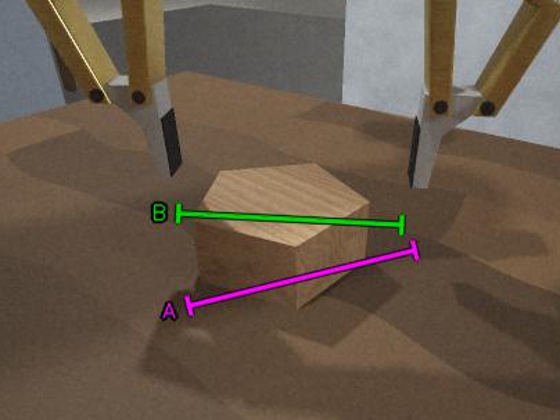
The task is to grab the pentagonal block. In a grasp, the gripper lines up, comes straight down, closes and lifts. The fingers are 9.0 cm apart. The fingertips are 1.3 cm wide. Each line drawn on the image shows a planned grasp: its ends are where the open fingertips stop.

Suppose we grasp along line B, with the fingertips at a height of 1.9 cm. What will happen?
It's held firmly, and lifts cleanly.
